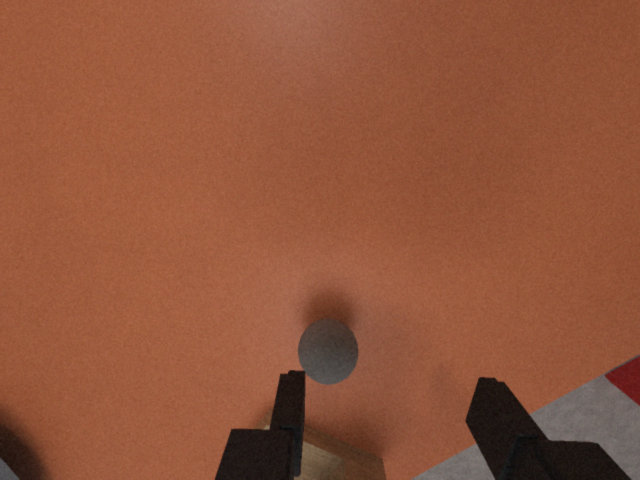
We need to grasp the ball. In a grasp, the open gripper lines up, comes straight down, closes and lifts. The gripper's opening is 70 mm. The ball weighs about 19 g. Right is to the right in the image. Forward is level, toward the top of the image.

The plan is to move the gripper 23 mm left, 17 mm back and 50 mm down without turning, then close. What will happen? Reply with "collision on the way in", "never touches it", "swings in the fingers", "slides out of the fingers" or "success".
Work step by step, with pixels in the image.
Open fingertips: (275, 341) and (386, 345)
Their height above the table: 23 mm
Way in: clear.
The fingers overlap it by 17 mm from their tips.
Width at the pads: 38 mm
Once gripped, the pads press on it about 10° from head-on.
Weight: about 19 g
Center of mass: (328, 349), 7 mm horizontally from the middle of where it's gripped
The pads can hold that.
Answer: success

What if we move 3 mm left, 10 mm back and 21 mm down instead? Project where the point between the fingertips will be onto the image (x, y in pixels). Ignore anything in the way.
(371, 374)

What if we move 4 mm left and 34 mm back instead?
(373, 449)

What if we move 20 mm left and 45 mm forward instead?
(345, 305)

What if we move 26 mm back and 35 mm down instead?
(370, 375)
